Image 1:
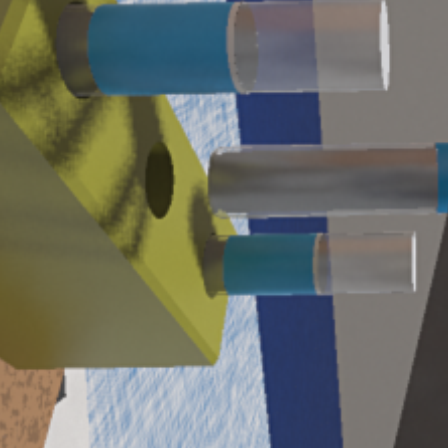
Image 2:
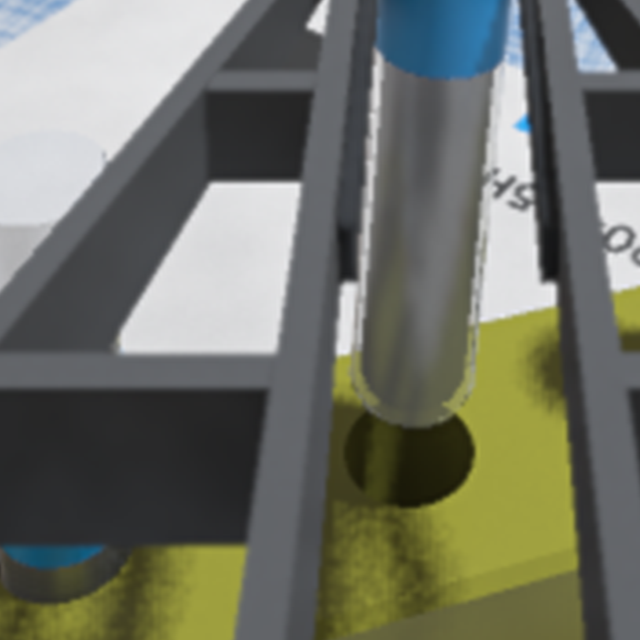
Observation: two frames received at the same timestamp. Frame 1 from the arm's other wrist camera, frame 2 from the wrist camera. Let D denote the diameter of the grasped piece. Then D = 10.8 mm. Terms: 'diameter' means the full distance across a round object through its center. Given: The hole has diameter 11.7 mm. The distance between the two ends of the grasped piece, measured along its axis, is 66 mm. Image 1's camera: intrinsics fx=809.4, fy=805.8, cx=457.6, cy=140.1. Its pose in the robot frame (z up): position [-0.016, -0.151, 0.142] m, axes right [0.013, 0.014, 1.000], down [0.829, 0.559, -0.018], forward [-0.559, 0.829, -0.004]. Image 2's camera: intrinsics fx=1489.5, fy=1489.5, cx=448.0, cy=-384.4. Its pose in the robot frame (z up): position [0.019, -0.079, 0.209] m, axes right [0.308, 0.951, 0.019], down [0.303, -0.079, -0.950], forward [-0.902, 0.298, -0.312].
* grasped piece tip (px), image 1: (214, 182)
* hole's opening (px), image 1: (160, 180)
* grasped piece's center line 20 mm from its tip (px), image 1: (349, 179)
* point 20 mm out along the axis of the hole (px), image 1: (293, 177)
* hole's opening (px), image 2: (409, 450)
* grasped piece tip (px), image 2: (411, 383)
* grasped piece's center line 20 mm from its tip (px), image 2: (428, 182)
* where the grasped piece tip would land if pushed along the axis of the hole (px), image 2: (410, 457)
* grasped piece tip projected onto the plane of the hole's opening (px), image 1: (159, 183)

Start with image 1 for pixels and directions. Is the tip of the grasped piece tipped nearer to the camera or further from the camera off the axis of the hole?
nearer

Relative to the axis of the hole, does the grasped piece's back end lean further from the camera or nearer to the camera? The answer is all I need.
further

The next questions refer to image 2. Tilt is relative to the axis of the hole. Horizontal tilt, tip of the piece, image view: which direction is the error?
Left

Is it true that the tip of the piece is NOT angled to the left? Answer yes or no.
no
